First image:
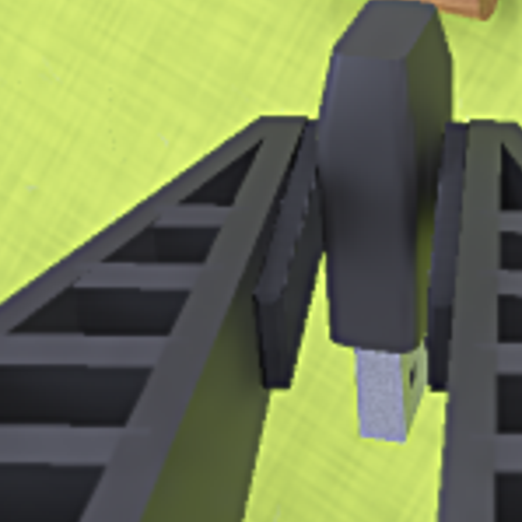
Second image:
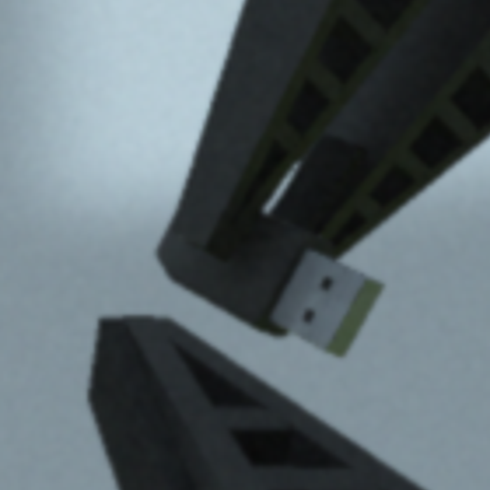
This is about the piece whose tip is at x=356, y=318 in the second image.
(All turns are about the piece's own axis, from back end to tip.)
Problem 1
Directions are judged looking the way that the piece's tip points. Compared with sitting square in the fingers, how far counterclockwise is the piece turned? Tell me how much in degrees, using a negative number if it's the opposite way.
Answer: -10

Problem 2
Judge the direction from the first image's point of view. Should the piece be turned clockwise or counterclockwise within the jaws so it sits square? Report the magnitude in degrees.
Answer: Counterclockwise, 10°

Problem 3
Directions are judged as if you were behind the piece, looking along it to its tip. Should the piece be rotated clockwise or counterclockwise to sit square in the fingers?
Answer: Counterclockwise
